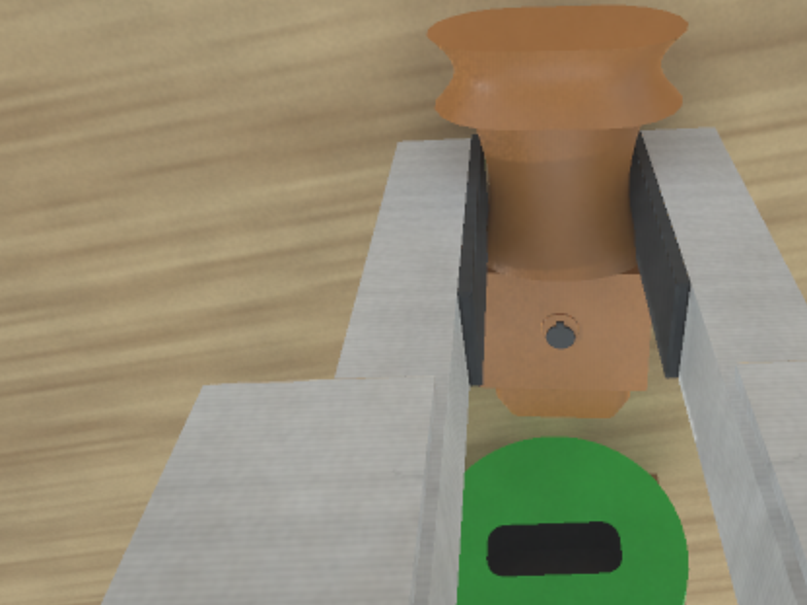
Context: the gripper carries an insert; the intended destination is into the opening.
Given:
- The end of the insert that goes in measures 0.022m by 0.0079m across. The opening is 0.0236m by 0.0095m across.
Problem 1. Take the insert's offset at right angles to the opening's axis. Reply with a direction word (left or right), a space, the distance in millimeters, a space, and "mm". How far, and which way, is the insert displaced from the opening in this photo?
right 2.2 mm

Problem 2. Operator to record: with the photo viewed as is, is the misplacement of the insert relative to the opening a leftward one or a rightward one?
Rightward

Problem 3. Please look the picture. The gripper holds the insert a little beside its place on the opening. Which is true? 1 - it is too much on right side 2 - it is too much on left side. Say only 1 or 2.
1

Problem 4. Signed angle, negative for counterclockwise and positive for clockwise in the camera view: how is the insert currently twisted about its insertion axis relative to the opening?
5°

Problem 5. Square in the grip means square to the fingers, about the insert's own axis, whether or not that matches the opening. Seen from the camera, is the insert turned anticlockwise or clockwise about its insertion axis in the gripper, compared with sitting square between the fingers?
Clockwise

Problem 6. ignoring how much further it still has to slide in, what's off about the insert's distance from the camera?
it's too far
